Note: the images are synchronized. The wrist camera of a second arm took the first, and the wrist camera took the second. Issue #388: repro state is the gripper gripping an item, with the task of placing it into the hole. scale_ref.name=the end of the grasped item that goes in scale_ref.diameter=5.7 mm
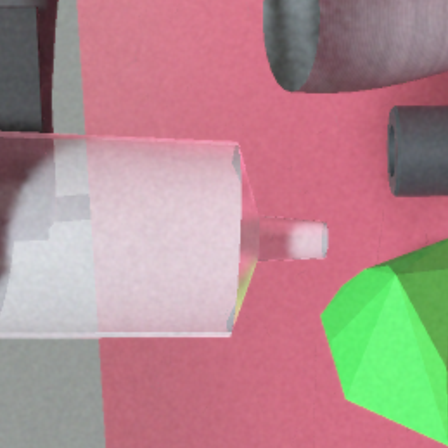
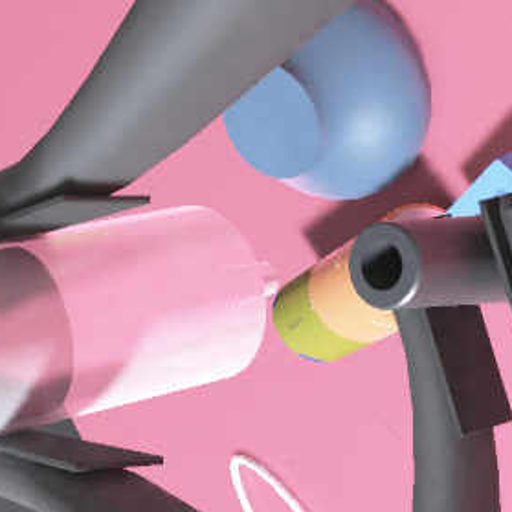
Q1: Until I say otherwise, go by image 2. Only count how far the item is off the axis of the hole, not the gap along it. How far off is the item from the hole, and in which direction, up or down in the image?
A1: 0.6 mm down

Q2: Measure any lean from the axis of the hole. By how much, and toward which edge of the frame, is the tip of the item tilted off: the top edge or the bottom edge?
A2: 7° toward the top edge

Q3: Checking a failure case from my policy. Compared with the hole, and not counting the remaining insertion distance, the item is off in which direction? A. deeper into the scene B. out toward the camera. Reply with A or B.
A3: A

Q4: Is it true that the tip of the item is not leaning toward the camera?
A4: Yes
